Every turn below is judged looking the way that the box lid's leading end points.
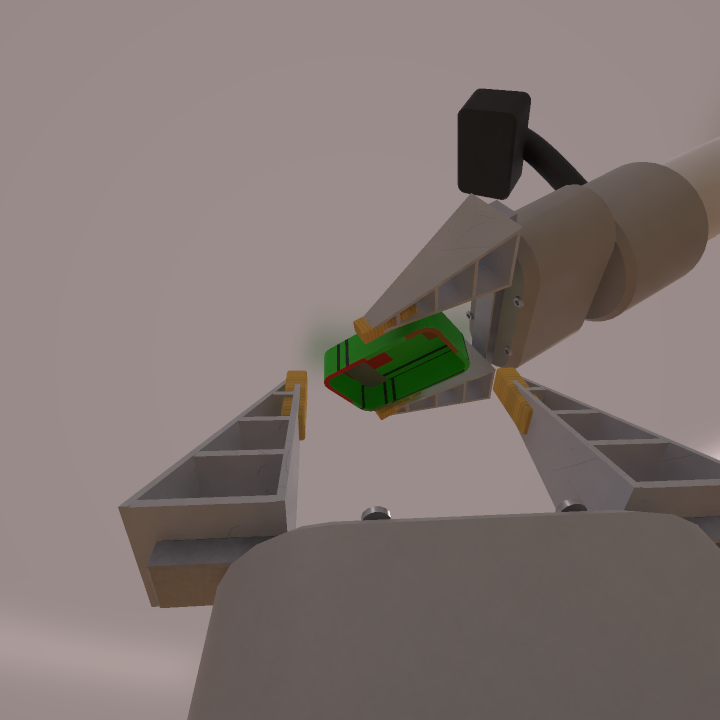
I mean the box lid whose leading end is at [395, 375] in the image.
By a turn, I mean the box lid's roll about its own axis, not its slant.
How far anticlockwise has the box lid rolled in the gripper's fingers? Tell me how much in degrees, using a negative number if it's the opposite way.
-30
